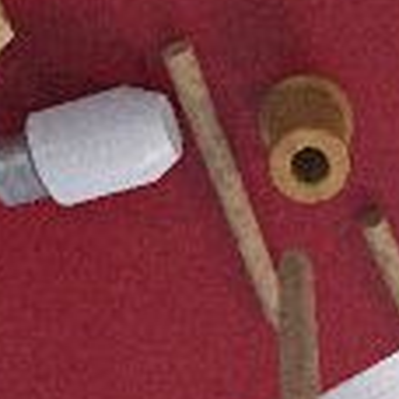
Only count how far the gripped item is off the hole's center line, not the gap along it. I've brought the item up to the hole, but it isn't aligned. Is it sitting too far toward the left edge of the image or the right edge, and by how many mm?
The left edge, 4 mm
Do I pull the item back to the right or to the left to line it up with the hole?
right
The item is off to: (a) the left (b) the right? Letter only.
a
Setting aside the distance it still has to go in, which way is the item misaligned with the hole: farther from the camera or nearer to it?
Nearer
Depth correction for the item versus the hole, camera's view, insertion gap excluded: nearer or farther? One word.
farther
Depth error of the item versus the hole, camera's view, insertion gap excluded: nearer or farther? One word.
nearer
